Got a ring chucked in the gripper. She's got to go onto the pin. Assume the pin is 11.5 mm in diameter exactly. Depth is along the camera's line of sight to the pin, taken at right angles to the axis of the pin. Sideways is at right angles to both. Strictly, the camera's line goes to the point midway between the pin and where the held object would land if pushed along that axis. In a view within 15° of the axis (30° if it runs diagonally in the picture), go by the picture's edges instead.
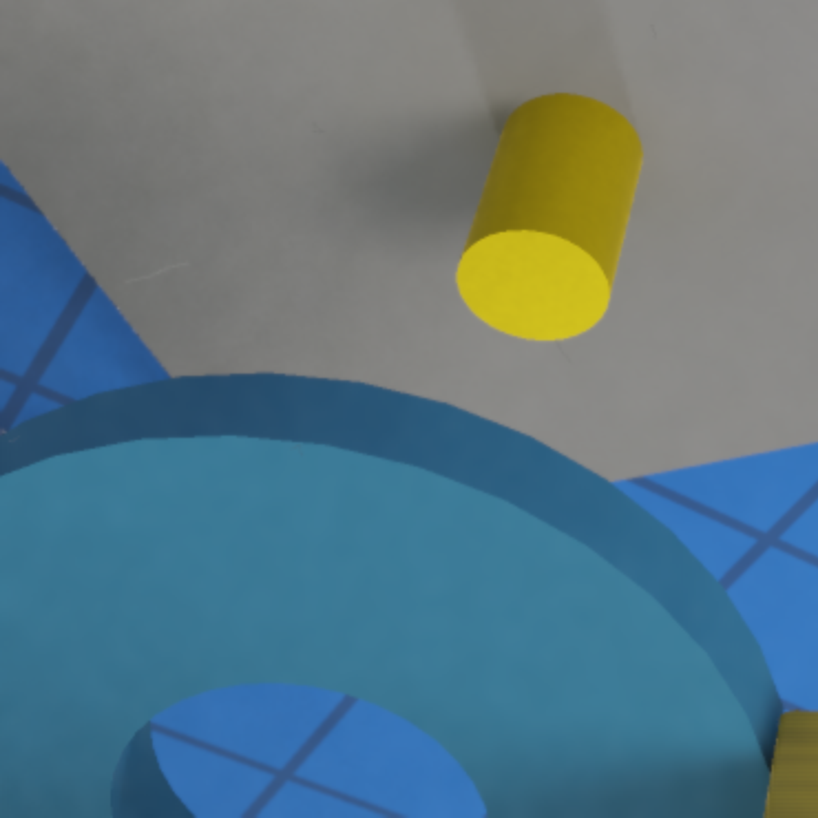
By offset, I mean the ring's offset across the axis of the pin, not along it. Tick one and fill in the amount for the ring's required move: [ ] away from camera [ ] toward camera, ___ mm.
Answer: Away from camera, 2 mm

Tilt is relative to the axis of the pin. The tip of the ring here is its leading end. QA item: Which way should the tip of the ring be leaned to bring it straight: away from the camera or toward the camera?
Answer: The tip should be leaned 11° toward the camera.

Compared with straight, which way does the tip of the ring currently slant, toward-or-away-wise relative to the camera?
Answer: Away from the camera

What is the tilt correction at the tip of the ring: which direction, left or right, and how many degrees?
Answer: Left, 4°

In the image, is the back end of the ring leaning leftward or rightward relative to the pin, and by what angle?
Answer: Leftward, 4°

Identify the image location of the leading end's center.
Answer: [334, 750]

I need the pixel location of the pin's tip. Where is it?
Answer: [533, 286]

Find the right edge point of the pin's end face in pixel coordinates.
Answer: [607, 306]

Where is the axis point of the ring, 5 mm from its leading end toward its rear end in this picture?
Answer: [307, 813]

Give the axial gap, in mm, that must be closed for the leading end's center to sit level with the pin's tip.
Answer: 44 mm

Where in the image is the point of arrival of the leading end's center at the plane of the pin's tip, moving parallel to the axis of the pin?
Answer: [489, 255]
